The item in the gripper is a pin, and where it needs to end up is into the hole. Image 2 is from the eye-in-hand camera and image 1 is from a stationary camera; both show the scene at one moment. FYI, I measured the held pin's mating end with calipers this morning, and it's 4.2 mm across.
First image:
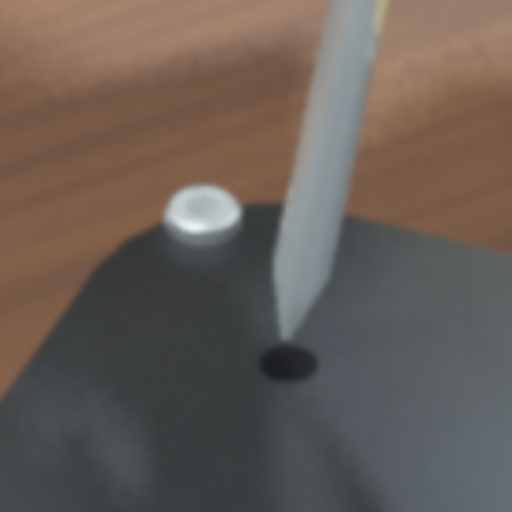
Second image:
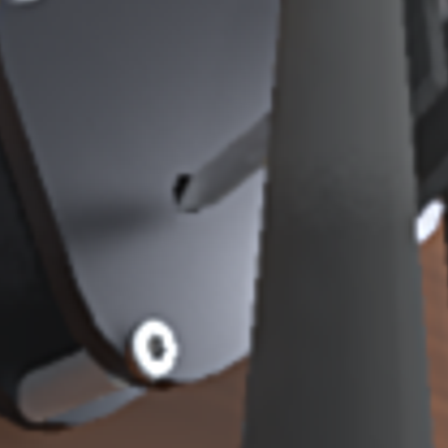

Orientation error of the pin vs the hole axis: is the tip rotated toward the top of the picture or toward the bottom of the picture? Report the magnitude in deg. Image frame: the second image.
down, 9°
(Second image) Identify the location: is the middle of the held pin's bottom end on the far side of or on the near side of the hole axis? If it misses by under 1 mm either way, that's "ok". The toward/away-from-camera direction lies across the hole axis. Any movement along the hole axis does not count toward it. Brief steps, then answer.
The second image: tip at (178, 210), hole at (188, 193)
The first image: tip at (286, 338), hole at (288, 363)
Let g be the gap along the axis, d the offset away from the second image's camera, and s the offset downward in the second image
s ≈ 1.2 mm
In the second image it looks -1.7 mm out along the axis: 0.7 g + 0.72 d = -1.7
In the first image it looks 1.9 mm out along the axis: 0.79 g - 0.57 d + 0.23 s = 1.9
Solving: g = 0.2 mm, d = -2.6 mm
So: near side
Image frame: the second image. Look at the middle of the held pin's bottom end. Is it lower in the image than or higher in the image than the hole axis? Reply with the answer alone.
lower
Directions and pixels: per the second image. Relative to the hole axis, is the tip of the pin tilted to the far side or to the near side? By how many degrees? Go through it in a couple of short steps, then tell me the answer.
If it were straight, the pin would be seen about 44° from end-on
It's seen about 39° from end-on
Its rear end leans 44 - 39 = 5° to the near side, so its tip points to the far side
So: far side, 5°
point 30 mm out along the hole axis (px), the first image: (290, 27)
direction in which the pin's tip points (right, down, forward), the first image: [-0.20, 0.72, 0.67]
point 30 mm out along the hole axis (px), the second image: (370, 105)
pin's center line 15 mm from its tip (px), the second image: (249, 153)
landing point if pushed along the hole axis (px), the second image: (176, 211)
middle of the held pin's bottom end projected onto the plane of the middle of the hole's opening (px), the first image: (286, 340)
